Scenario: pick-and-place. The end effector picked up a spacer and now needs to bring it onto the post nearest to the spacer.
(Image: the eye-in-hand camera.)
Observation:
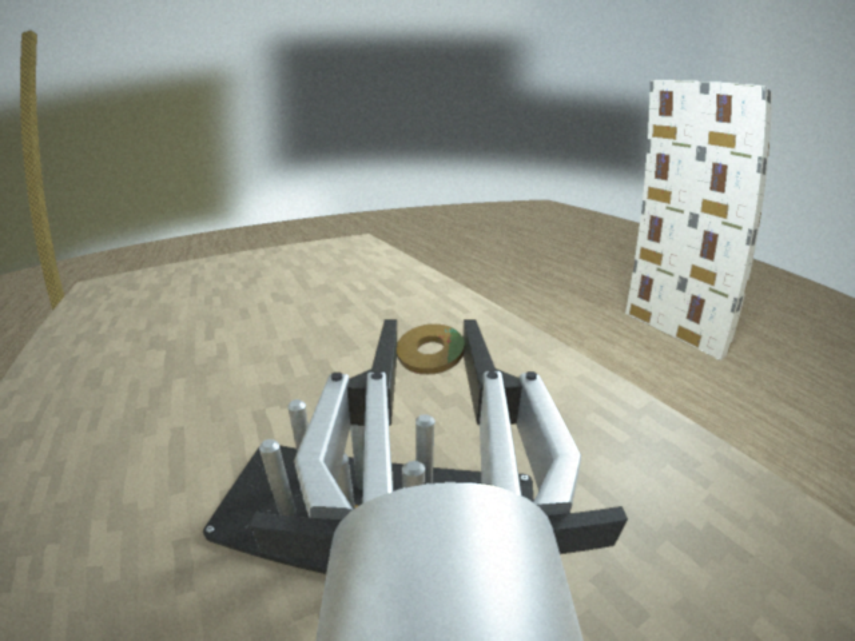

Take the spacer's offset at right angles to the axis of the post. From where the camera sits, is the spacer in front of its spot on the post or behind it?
behind
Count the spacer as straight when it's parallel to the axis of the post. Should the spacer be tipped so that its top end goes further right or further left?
right
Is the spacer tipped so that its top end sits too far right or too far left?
left
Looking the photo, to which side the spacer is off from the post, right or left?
Right
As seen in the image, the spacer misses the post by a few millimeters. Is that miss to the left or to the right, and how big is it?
To the right, 2.5 mm
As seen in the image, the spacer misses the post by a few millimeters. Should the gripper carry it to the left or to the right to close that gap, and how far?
To the left, 2.5 mm
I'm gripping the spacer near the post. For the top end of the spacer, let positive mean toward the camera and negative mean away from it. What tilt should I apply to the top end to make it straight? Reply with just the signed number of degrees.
-12.5
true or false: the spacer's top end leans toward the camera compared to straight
true
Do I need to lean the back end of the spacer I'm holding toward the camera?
No.
